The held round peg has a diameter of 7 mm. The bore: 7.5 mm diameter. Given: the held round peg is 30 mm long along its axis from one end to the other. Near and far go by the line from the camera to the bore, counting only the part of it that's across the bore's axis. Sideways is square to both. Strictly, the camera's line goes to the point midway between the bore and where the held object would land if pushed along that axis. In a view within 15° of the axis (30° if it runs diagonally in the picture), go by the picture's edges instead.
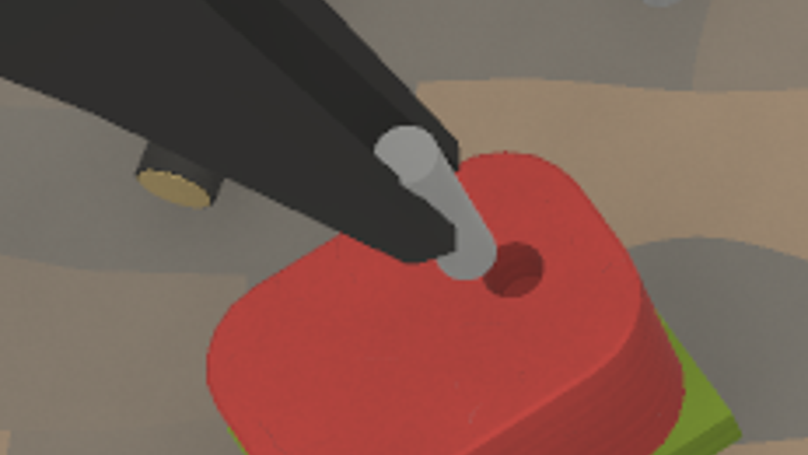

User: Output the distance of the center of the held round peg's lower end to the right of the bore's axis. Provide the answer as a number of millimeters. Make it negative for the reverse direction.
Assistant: -3.8
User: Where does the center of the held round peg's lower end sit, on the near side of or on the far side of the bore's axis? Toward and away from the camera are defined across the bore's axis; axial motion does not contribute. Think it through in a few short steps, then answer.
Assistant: Tip at (466, 252), bore at (513, 270)
Gap along the axis ≈ 11.9 mm
Pushed straight in, it lands at (490, 295)
Its miss has a component of 13.2 px to the near side
Scale that way ≈ 7.35 px/mm
Offset = 13.2 / 7.35 = 1.8 mm
Answer: Near side
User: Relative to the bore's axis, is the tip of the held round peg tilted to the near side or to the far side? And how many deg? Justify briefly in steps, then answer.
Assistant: Tip at (466, 252)
20 mm back along its center line: (426, 188)
If it were straight, that would be at (423, 174)
The difference has a component of 12.9 px to the near side
At about 7.77 px/mm, that's 12.9 / 7.77 = 1.7 mm
Its top leans asin(1.7 / 20) = 5° that way, so its tip points to the far side
Answer: 5° to the far side
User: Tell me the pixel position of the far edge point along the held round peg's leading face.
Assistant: (453, 228)
